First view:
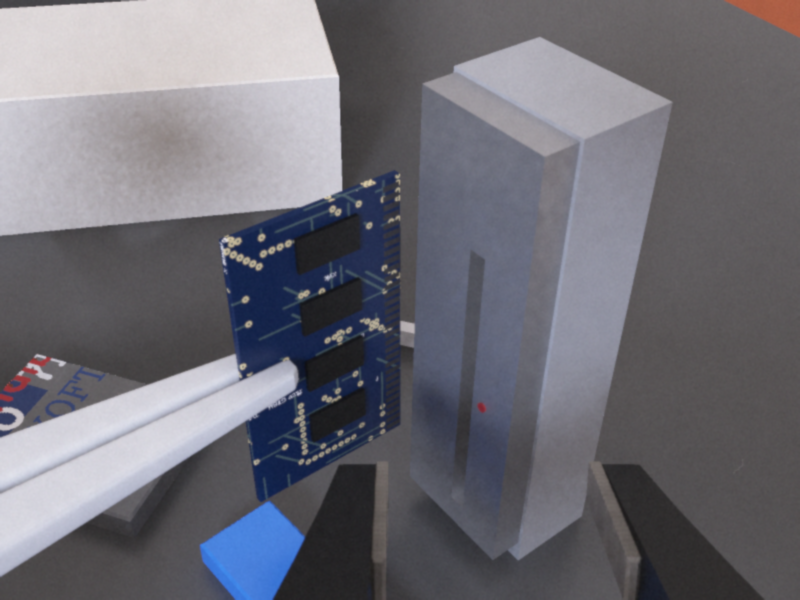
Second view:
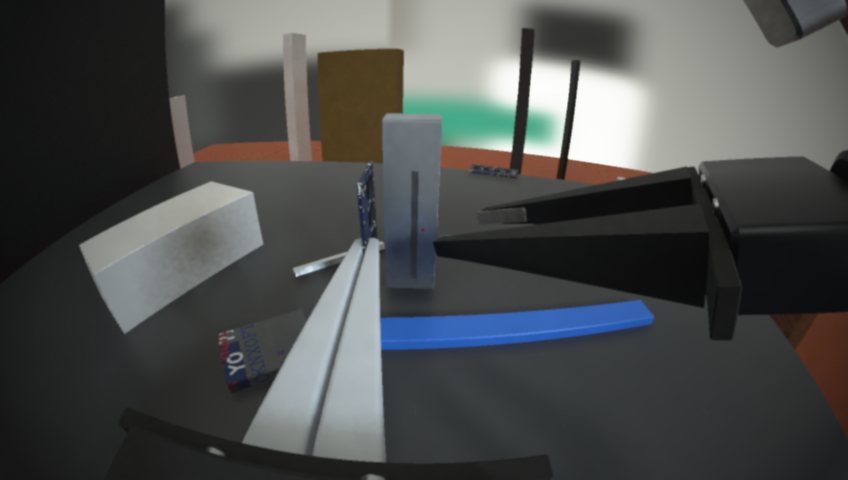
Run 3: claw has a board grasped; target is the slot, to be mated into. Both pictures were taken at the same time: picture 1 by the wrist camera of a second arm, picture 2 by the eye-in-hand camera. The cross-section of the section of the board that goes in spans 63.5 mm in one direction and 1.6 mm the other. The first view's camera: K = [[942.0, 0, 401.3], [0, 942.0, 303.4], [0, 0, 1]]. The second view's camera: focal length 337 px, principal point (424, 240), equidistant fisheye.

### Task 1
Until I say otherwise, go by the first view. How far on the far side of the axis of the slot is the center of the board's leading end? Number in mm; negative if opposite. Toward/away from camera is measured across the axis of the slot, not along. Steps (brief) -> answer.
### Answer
The first view: leading end at (398, 310), slot at (466, 392)
The second view: leading end at (374, 218), slot at (414, 229)
Let g be the gap along the axis, d the offset away from the first view's camera, and s the offset downward in the first view
s ≈ -20.3 mm
In the first view it looks 3.7 mm out along the axis: 0.87 g + 0.49 d + 0.03 s = 3.7
In the second view it looks -21.3 mm across the axis (right is positive): -0.61 d + 0.79 s = -21.3
Solving: g = 0.1 mm, d = 8.6 mm
Answer: 8.6

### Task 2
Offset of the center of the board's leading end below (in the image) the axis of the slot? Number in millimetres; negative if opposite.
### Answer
-20.3

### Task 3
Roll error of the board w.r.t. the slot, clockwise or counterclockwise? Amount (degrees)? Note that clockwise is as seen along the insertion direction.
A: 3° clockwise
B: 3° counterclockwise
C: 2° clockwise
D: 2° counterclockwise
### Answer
D
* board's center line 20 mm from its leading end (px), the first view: (314, 350)
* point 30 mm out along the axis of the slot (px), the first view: (336, 465)
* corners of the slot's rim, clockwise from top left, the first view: (470, 249), (485, 259), (462, 507), (451, 496)
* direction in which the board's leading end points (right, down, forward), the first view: [0.79, -0.38, 0.48]
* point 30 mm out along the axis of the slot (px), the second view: (412, 259)
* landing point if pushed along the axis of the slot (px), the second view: (374, 217)
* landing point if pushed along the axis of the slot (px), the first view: (399, 309)
